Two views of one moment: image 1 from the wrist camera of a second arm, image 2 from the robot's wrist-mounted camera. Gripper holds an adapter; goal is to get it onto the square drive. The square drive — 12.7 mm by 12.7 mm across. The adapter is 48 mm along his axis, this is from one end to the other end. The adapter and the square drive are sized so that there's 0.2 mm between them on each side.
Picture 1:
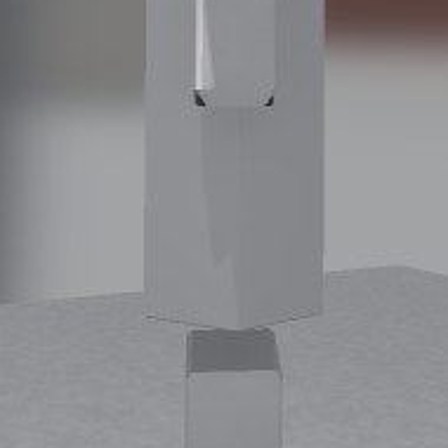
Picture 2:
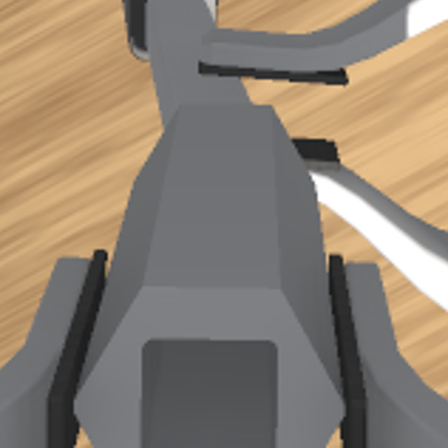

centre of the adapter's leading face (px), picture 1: (231, 301)
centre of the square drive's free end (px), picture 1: (232, 349)
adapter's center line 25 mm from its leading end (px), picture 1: (232, 117)
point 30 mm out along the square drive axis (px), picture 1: (233, 136)
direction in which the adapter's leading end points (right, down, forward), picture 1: [-0.01, 1.00, -0.03]
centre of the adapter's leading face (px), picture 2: (224, 182)
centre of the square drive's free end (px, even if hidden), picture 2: (219, 161)
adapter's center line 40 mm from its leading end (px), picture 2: (212, 355)
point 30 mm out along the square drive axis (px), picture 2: (253, 267)
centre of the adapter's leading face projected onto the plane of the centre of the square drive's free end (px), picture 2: (218, 161)
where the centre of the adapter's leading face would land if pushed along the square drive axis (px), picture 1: (231, 348)
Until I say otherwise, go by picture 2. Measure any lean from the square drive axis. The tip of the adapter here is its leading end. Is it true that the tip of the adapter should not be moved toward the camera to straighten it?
No
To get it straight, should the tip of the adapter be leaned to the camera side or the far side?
Lean it 3.6° to the camera side.
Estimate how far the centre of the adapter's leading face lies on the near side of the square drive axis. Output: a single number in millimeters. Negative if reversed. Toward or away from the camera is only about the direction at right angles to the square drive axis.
0.0
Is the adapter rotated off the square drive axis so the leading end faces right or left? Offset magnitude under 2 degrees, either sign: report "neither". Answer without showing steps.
right
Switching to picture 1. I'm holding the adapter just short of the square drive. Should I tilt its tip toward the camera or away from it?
Away from the camera.
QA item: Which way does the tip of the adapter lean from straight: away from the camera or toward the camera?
The tip leans 10.0° toward the camera.
